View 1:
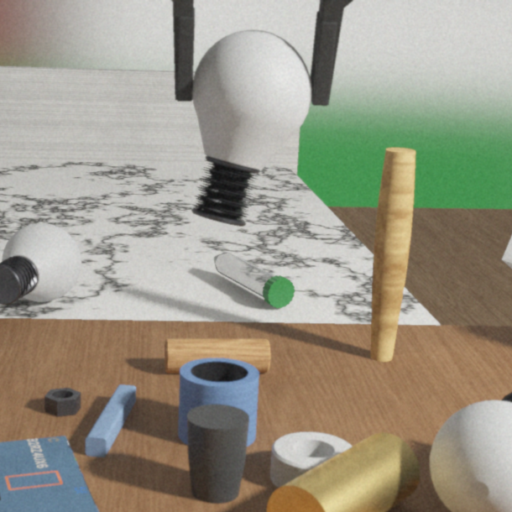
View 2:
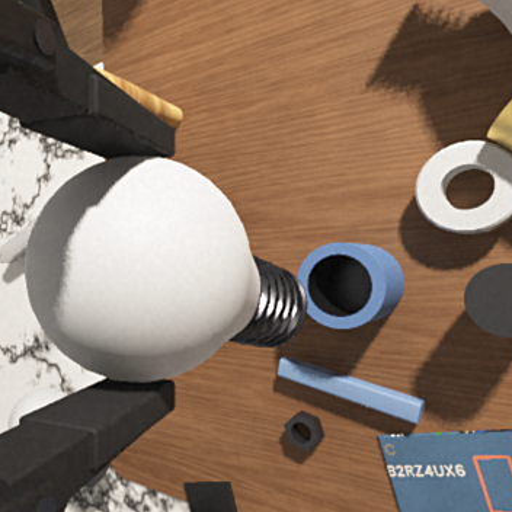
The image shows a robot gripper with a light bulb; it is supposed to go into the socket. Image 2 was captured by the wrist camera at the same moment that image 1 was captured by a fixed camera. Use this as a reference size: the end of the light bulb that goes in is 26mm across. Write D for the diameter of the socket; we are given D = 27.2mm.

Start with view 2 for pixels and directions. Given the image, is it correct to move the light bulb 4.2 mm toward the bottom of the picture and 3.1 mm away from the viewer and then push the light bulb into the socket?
Not yet. That move goes the wrong way. Tilt the light bulb's rear end 14 degrees toward the bottom of the picture and 5 degrees toward the viewer, pivoting on its leading end. Move the light bulb 4.2 mm toward the top of the picture and 3.1 mm away from the viewer. Then slide it straight in.
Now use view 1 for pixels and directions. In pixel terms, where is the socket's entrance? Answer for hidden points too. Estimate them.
[219, 371]
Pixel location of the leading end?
[218, 219]
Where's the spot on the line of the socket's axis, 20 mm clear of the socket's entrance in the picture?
[221, 331]
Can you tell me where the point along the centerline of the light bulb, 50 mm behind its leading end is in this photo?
[247, 108]
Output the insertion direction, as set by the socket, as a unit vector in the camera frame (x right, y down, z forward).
[-0.03, 0.95, 0.32]
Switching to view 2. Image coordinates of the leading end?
[270, 307]
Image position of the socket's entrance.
[338, 285]
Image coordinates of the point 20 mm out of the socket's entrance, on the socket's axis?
[321, 287]
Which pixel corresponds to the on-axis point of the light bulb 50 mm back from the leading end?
[159, 274]
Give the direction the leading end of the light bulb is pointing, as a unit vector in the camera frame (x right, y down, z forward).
[0.73, 0.22, 0.65]
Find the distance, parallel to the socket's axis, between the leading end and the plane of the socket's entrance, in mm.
73.7 mm
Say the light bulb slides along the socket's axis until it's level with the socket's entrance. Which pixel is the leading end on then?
[347, 294]
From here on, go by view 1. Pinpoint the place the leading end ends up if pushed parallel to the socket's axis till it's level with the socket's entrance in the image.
[212, 374]
